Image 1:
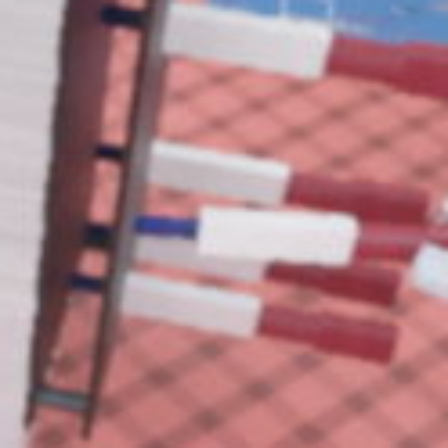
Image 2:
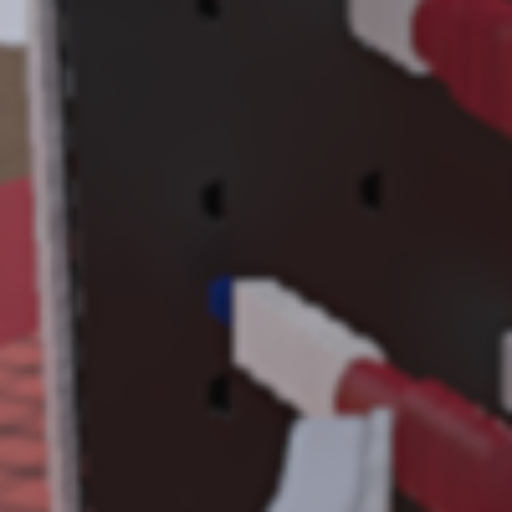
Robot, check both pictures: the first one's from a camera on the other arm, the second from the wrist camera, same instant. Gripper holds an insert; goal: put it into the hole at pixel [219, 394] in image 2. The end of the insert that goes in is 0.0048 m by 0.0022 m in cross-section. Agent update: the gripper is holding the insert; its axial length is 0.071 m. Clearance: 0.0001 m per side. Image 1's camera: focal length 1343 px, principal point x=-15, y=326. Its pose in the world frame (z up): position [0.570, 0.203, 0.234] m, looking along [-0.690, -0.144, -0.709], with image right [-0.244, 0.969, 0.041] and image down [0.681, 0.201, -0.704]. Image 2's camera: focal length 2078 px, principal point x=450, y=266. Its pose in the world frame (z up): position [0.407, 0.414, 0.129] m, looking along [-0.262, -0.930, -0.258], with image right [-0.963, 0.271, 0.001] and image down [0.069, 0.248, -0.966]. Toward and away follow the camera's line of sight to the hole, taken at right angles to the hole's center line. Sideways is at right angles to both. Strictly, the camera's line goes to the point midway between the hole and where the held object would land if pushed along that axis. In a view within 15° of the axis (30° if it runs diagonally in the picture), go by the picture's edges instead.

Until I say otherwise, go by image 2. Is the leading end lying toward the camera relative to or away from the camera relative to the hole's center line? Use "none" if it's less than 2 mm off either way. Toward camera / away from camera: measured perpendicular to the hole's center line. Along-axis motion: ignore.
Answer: Toward

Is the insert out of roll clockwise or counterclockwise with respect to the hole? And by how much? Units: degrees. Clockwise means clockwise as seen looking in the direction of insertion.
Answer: Hard to tell from this view: somewhere between 22.0° clockwise and 8.0° counterclockwise. A closer look or another angle would help.
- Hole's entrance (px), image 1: x=121, y=270
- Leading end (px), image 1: x=133, y=226
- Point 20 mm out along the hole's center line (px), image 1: x=221, y=290
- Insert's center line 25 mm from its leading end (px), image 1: x=263, y=235
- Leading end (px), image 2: x=214, y=294
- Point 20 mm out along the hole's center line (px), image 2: x=250, y=452
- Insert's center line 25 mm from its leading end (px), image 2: x=298, y=352
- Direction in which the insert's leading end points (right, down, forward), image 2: [-0.44, -0.22, 0.87]
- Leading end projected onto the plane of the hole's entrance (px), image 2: x=213, y=292
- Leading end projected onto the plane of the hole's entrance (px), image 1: x=128, y=225
